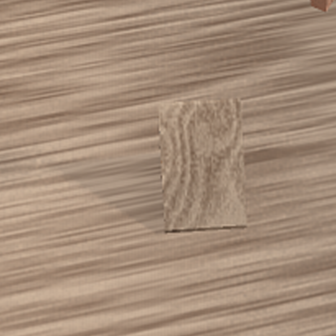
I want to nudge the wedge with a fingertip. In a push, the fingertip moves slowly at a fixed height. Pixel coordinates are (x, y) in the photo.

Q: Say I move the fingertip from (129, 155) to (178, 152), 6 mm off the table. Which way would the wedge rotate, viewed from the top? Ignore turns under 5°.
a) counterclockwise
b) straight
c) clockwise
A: c
